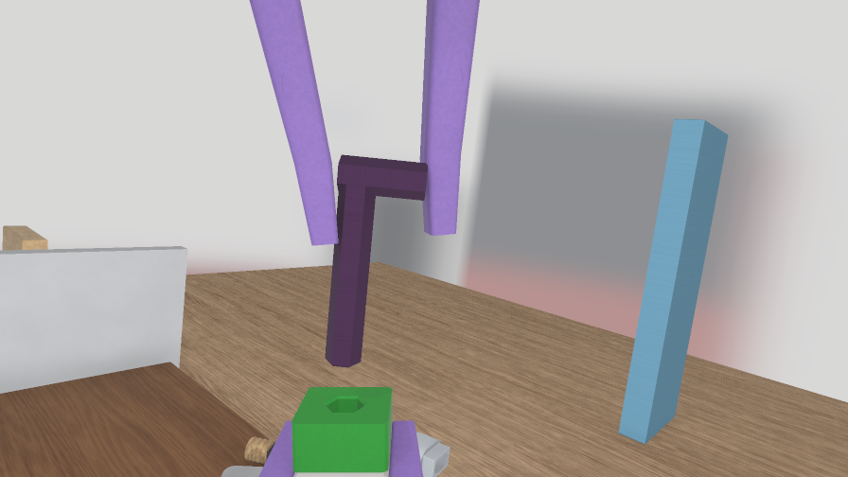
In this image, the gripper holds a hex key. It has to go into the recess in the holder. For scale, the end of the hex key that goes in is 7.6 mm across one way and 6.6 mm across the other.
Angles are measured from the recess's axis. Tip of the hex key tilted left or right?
Left

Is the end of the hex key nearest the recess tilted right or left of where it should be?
left
